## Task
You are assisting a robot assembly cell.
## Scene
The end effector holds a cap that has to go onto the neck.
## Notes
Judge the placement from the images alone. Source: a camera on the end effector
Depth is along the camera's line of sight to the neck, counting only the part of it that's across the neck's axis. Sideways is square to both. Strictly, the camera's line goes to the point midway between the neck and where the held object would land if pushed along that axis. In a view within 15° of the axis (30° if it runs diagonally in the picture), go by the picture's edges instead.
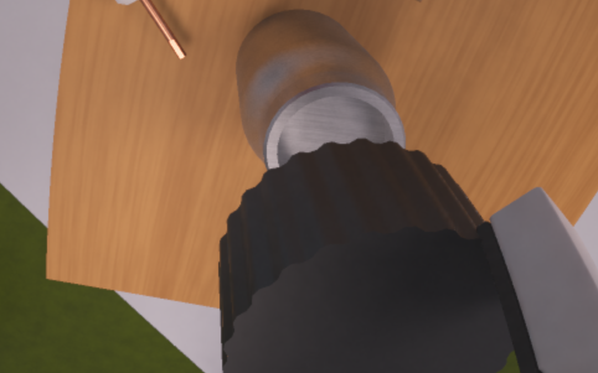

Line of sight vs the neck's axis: 29°
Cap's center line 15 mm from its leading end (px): (365, 306)
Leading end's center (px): (349, 257)
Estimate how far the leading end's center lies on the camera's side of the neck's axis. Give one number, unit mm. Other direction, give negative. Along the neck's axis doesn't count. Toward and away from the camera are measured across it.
12
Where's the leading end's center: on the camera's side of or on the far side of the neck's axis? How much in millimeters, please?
12 mm to the camera's side
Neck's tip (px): (336, 151)
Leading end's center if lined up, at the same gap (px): (390, 286)
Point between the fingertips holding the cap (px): (376, 320)
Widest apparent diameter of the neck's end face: 138 px
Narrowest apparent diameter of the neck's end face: 121 px
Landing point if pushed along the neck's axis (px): (305, 127)
